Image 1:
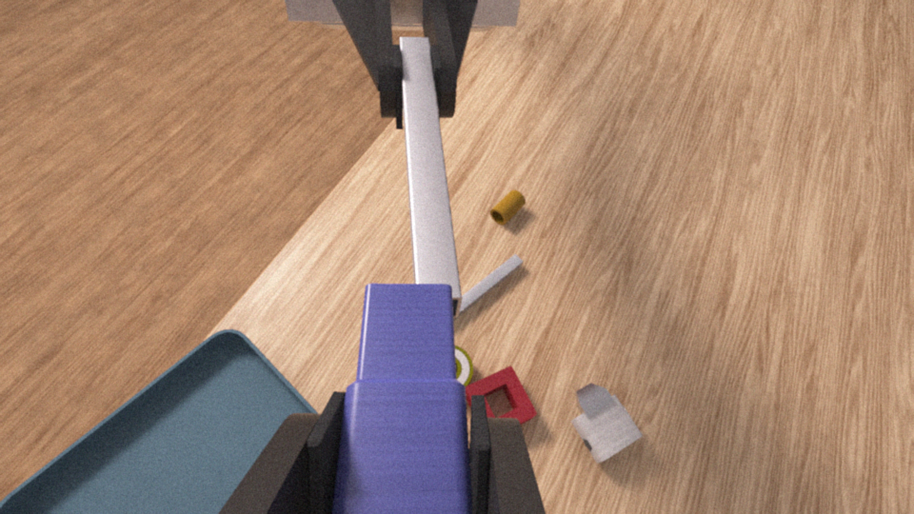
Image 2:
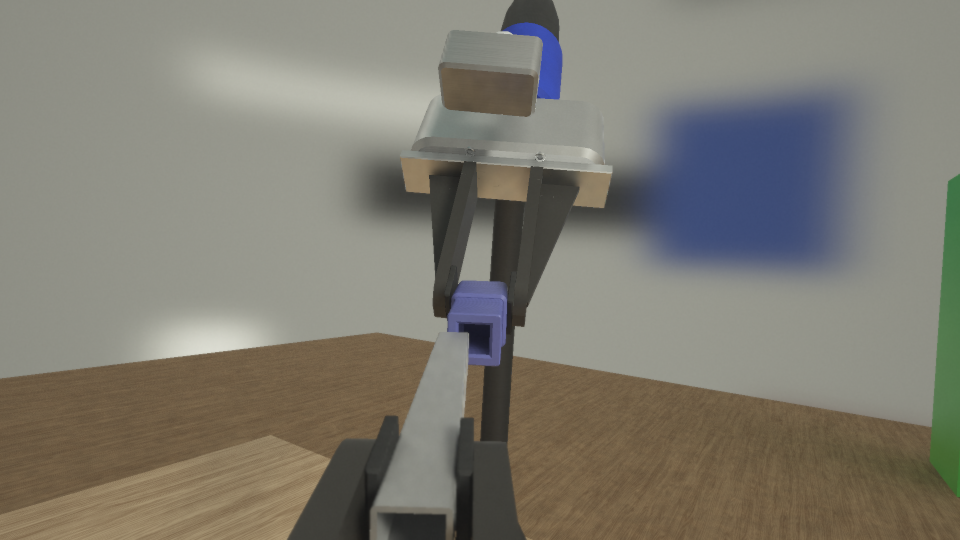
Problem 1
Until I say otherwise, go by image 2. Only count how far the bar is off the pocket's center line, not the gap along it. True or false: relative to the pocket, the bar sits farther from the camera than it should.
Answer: True

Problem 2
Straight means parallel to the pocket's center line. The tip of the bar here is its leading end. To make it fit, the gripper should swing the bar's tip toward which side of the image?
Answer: Right

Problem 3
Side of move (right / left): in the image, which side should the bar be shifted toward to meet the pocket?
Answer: Right

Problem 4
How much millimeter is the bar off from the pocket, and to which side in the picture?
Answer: 6 mm to the left

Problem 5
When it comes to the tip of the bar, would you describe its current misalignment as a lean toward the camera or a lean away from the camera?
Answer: Away

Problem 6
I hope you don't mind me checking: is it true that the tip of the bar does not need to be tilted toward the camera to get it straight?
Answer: No
